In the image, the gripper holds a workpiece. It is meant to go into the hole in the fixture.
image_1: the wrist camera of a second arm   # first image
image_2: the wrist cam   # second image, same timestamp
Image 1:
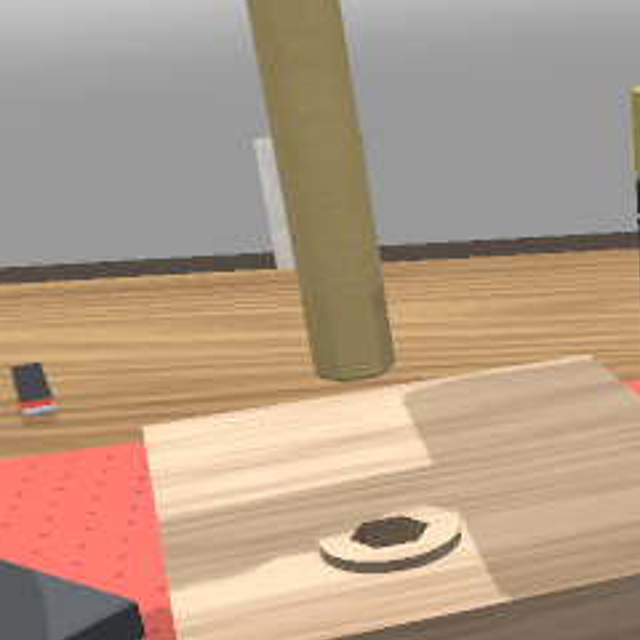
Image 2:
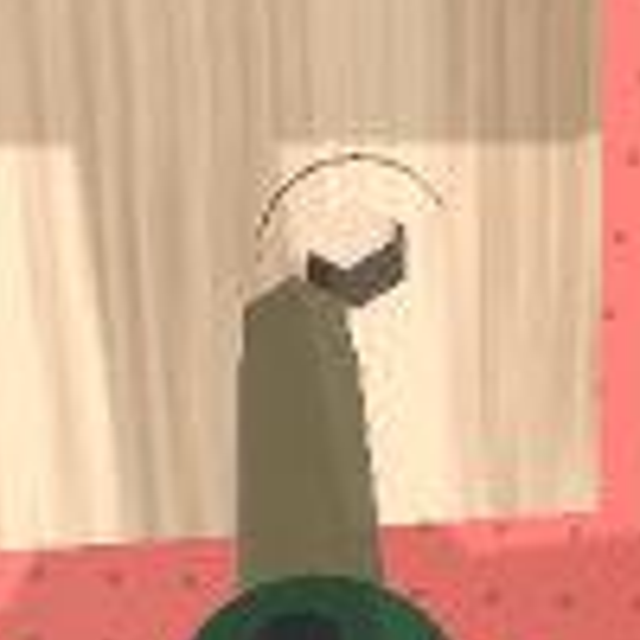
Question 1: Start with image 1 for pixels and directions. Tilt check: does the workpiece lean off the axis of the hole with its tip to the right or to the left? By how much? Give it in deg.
right, 0.5°

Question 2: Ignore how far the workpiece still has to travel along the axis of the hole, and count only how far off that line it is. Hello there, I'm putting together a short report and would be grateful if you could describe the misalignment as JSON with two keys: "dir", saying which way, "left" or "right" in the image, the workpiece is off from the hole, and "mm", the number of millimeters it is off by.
{"dir": "left", "mm": 0.9}

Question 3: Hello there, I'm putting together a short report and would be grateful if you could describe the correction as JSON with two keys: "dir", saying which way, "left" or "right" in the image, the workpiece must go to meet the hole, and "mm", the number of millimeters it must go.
{"dir": "right", "mm": 0.9}

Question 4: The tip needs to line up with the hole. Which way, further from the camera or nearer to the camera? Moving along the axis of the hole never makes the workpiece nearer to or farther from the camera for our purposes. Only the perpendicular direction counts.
nearer

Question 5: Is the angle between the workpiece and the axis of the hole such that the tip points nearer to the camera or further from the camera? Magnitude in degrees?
nearer, 2.8°

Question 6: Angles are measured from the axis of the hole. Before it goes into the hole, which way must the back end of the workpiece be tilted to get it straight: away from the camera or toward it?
The back end must be tilted 2.8° toward the camera.

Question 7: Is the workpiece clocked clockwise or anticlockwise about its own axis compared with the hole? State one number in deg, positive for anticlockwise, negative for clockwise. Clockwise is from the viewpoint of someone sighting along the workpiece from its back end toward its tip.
+0.3
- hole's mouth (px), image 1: (389,531)
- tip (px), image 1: (356,373)
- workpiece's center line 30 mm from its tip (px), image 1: (310,104)
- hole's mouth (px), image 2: (355,255)
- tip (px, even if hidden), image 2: (296,329)
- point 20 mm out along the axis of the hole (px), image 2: (377,331)
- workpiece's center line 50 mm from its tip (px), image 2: (311,585)
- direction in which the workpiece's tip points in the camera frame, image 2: [-0.01, -0.46, 0.89]
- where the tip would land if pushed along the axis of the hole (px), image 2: (282,260)
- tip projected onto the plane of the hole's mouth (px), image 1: (379,512)

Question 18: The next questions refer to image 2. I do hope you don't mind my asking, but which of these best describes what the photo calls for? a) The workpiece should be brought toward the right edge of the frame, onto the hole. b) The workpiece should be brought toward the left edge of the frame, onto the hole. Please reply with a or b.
a
